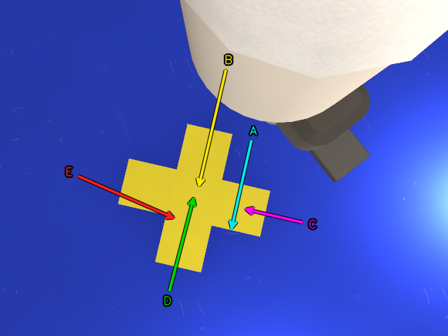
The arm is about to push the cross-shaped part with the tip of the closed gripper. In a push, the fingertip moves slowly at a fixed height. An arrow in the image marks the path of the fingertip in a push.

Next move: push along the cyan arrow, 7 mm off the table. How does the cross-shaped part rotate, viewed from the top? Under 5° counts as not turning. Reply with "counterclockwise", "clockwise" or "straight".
clockwise
